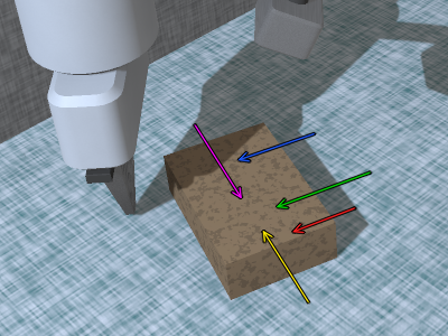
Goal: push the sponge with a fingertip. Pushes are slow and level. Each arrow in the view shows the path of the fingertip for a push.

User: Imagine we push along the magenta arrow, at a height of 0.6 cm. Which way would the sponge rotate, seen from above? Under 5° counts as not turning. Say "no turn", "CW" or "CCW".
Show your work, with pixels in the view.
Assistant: The push goes from (195, 125) to (240, 197).
In the view, it goes mostly down.
The center of mass is at (248, 205). Projected to the push's height, it's at (249, 215).
The push's line passes through the center of mass.
Pushing down, through the center of mass, slides it with almost no turn.
Answer: no turn
